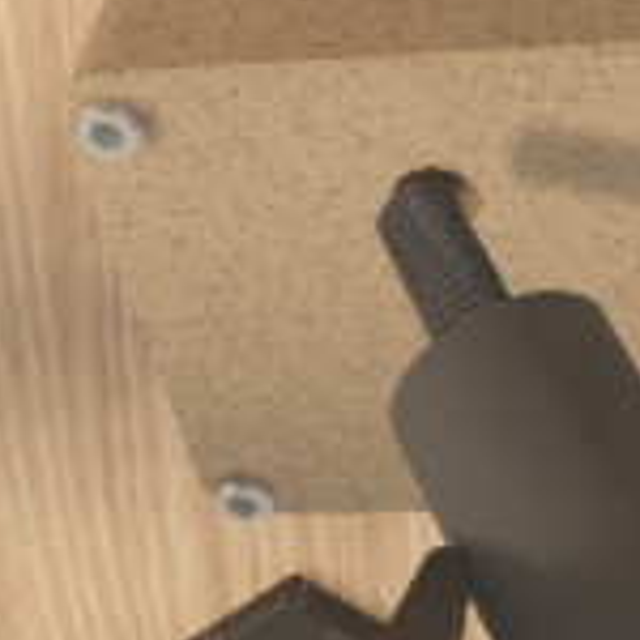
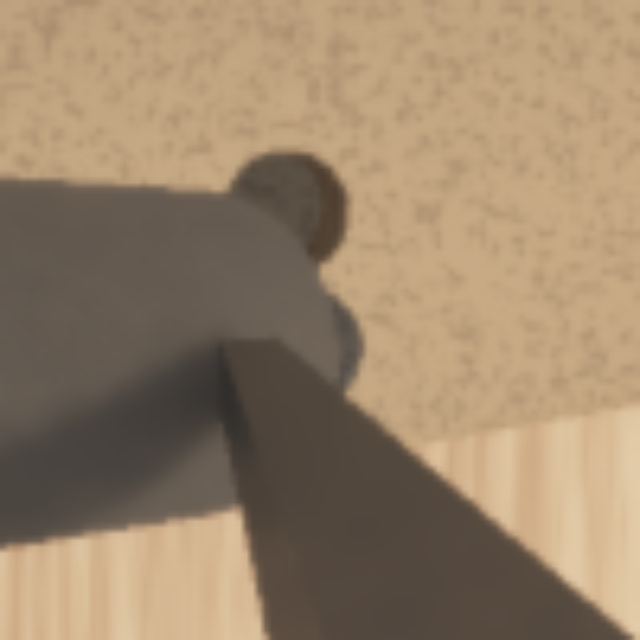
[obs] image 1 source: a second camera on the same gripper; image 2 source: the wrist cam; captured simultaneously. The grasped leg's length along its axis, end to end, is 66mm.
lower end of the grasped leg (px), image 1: [414, 210]
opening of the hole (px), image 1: [435, 200]
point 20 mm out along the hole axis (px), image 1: [411, 362]
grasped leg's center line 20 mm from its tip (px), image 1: [504, 381]
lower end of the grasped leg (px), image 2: [311, 348]
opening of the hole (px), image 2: [285, 213]
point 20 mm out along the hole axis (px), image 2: [313, 222]
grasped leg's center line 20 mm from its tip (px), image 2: [180, 354]
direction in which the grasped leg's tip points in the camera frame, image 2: [0.53, -0.10, 0.84]
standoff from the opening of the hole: 10 mm
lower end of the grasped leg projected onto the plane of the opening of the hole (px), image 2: [297, 337]
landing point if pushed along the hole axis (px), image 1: [427, 134]
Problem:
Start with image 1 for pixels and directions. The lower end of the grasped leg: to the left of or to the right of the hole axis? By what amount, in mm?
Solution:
2 mm left
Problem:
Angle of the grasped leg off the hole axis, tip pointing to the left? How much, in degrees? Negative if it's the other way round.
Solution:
+29
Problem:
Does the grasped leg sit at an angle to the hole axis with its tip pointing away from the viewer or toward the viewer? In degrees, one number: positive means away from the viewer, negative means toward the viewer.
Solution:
0
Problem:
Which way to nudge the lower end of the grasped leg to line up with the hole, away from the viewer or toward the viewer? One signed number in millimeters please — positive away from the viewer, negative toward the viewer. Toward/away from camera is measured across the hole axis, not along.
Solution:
+9
